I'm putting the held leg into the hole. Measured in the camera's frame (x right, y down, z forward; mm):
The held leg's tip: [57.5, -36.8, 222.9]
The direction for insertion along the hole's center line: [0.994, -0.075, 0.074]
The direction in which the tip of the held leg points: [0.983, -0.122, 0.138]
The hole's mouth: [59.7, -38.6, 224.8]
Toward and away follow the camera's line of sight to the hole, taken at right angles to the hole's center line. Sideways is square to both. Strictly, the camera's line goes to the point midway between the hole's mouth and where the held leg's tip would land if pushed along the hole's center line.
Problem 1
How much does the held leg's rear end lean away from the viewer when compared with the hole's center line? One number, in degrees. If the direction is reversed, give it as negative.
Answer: -4

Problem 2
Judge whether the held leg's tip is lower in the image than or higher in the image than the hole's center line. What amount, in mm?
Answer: lower, 1.3 mm

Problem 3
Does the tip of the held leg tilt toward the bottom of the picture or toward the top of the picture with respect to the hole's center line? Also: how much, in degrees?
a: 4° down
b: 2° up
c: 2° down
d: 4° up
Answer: b

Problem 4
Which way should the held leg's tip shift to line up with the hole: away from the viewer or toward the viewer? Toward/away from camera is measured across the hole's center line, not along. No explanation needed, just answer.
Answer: away
